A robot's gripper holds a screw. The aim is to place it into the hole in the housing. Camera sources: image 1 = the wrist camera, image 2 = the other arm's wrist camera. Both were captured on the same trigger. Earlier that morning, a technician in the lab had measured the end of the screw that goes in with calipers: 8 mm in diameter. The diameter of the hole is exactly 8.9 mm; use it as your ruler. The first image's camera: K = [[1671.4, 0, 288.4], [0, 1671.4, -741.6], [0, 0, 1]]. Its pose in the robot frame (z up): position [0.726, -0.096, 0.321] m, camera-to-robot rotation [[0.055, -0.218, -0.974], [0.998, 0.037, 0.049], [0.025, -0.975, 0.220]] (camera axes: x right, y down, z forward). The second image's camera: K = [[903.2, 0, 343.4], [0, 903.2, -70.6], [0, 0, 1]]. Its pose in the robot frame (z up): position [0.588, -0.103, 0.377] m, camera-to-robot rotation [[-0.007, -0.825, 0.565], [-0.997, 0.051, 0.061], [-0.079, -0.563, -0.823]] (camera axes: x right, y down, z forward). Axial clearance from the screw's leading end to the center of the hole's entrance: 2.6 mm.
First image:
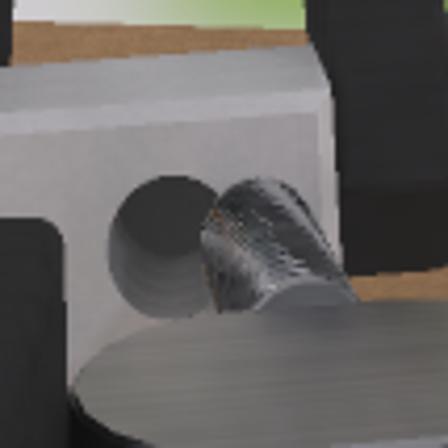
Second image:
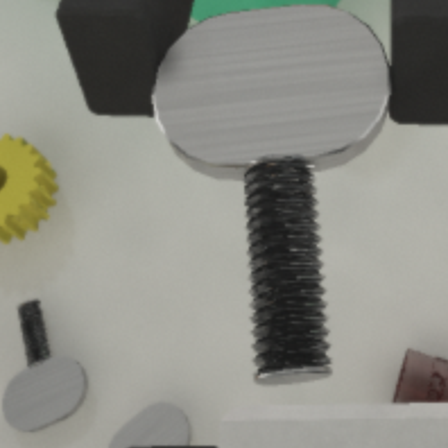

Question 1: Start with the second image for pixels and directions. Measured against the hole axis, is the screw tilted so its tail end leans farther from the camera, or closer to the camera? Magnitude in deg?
farther, 1.8°

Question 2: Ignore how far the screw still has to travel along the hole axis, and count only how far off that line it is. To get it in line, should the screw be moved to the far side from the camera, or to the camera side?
To the far side from the camera, 0.6 mm.

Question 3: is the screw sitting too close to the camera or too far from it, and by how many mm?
too close to the camera, 0.6 mm

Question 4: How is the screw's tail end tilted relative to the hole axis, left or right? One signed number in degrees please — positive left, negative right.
+5.4

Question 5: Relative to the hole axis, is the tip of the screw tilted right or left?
right
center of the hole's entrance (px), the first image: (172, 247)
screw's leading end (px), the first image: (256, 238)
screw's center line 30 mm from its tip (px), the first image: (336, 421)
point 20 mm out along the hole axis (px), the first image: (168, 347)
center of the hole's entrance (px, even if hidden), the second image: (353, 409)
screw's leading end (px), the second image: (293, 379)
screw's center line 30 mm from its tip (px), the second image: (273, 88)
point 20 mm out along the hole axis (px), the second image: (350, 197)
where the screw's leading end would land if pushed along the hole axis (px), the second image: (293, 409)
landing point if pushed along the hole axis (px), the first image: (255, 228)

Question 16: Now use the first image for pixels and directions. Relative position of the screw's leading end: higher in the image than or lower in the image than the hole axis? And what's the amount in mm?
higher, 1.1 mm

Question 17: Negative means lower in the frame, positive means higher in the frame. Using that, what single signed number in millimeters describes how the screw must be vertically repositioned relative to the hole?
-1.1 mm
